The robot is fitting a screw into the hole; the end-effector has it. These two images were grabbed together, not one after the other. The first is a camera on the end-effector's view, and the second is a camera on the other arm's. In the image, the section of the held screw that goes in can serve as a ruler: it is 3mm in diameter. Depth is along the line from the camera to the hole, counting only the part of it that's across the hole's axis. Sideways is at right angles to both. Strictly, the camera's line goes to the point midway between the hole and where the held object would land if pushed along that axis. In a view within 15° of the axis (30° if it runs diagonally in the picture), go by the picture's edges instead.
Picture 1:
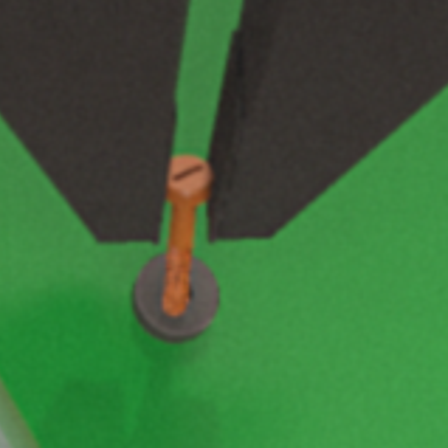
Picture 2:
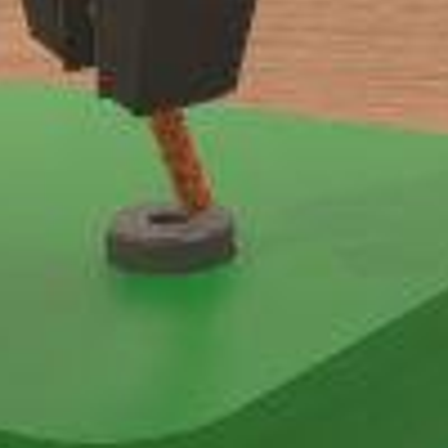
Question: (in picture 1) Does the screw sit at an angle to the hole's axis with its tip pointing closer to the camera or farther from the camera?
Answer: closer
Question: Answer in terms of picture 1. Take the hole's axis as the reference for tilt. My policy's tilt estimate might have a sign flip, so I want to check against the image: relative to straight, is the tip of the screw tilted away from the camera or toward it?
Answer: The tip is tilted toward the camera.
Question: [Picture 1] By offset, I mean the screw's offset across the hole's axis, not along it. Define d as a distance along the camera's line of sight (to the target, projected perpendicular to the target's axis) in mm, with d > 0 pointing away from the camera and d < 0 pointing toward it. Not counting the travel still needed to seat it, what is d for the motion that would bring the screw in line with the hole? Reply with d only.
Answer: 2
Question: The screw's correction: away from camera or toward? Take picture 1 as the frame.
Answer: Away from the camera.
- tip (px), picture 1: (174, 306)
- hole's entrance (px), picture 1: (178, 292)
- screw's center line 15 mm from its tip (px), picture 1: (182, 217)
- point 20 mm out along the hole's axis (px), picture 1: (220, 222)
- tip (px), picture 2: (197, 206)
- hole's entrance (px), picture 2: (169, 218)
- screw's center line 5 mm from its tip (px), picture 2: (180, 159)
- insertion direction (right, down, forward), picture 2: [0.11, 0.93, 0.36]
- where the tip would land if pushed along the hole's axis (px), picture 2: (197, 215)
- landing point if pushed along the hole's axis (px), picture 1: (173, 309)
